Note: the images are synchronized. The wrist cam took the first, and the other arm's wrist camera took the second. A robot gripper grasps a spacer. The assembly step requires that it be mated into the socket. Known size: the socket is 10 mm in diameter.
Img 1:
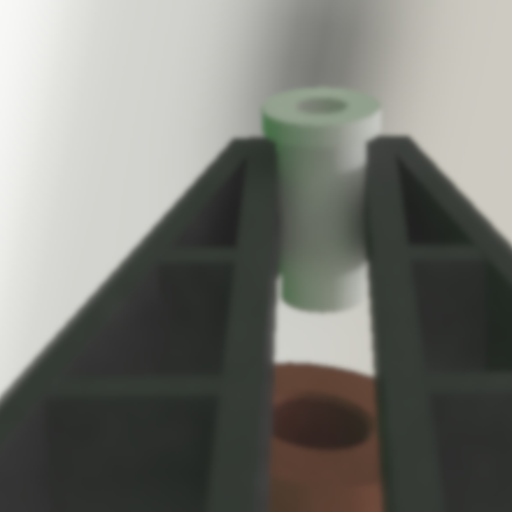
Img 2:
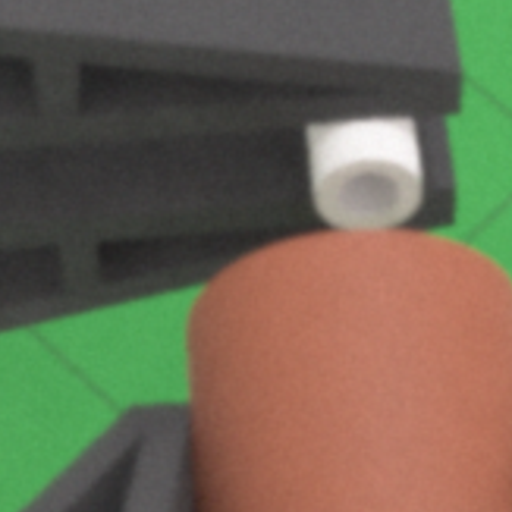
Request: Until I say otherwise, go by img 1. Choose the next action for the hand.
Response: Tilt the spacer's tail end 7.7° right, pivoting on its tip. Shift the spacer 0.8 mm right and 1.9 mm closer to the camera. Then guide it straight in.
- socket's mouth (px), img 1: (315, 419)
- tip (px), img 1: (323, 295)
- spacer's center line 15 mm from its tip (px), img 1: (321, 135)
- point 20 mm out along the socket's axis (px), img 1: (344, 212)
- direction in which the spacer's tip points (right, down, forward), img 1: [0.01, 0.95, 0.32]
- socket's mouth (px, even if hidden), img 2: (353, 324)
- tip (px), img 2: (368, 195)
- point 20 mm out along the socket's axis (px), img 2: (331, 92)
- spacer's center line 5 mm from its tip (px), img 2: (362, 144)
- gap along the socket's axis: 11.2 mm
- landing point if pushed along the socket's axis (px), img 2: (382, 328)
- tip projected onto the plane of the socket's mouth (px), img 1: (307, 408)
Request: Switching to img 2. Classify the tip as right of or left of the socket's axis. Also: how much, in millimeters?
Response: right, 1.9 mm
